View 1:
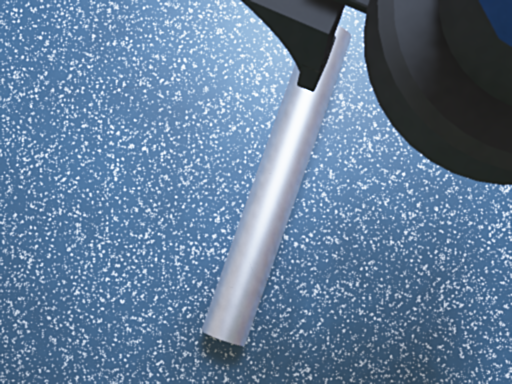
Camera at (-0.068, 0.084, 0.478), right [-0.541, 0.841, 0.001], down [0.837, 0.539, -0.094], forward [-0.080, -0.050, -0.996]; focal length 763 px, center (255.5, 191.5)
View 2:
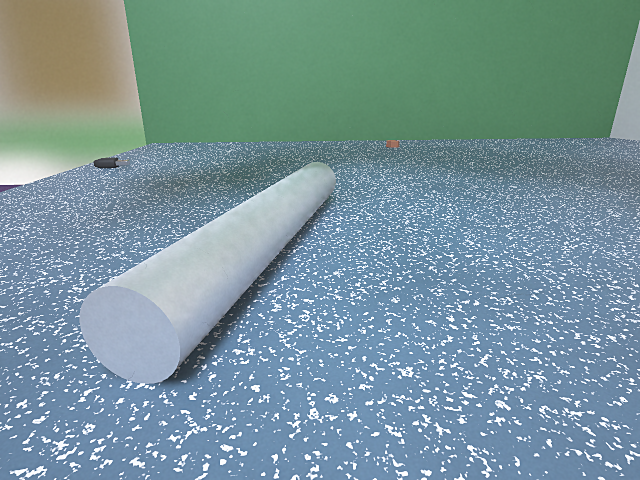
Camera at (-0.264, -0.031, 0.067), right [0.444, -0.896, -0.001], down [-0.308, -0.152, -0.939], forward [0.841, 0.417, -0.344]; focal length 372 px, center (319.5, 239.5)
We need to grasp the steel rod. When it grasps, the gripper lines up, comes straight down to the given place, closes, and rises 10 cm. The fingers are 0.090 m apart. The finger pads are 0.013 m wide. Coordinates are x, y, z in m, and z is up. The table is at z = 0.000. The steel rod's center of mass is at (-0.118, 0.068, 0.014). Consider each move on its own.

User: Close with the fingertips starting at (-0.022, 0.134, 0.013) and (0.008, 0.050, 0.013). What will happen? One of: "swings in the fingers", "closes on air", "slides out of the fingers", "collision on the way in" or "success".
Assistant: closes on air

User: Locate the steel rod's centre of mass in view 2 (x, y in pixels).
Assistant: (270, 219)

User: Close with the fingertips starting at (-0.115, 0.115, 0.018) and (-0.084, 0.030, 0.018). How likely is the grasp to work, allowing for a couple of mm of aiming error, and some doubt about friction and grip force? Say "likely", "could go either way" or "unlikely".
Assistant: unlikely

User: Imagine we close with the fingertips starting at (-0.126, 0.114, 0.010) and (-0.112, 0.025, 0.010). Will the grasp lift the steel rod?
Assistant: Yes.
